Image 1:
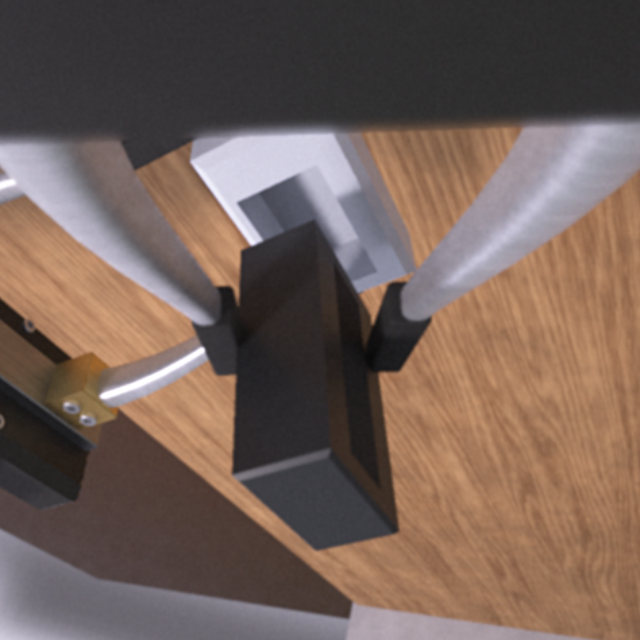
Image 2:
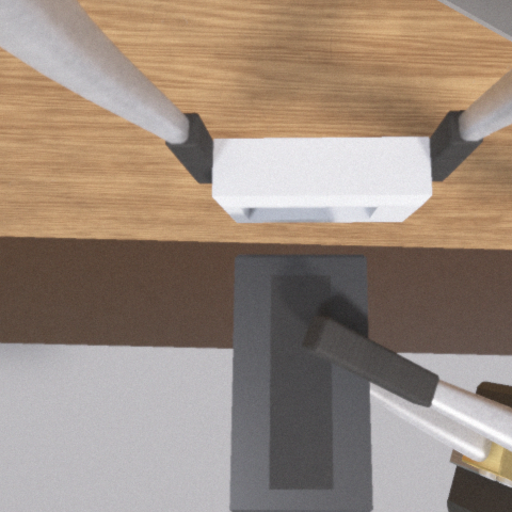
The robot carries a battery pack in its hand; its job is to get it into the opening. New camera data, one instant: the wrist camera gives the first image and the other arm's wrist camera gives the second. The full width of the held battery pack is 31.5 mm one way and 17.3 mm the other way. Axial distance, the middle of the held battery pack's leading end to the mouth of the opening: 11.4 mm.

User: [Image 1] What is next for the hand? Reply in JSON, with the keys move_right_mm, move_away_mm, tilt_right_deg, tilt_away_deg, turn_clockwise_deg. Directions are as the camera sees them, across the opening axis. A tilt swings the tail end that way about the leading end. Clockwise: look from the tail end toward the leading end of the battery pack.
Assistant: {"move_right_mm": 0.7, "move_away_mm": -2.8, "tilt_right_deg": 0, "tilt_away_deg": 0, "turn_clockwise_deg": -1}
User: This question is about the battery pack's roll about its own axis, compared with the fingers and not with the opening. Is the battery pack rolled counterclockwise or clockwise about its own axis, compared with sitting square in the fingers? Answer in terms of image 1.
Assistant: Counterclockwise
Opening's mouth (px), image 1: (310, 238)
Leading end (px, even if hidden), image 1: (309, 281)
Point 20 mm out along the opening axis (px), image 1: (313, 299)
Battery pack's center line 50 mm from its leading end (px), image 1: (319, 475)
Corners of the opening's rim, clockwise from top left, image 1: (235, 202), (317, 164), (377, 271), (304, 299)
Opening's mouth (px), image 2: (309, 213)
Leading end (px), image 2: (300, 256)
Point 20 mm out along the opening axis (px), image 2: (309, 290)
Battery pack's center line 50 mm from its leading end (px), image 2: (300, 467)
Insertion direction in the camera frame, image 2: [0.00, -0.98, 0.20]
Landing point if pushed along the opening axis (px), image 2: (300, 212)
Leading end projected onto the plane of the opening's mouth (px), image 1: (307, 248)
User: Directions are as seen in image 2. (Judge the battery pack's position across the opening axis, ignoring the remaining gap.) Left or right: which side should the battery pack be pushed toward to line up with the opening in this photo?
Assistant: right
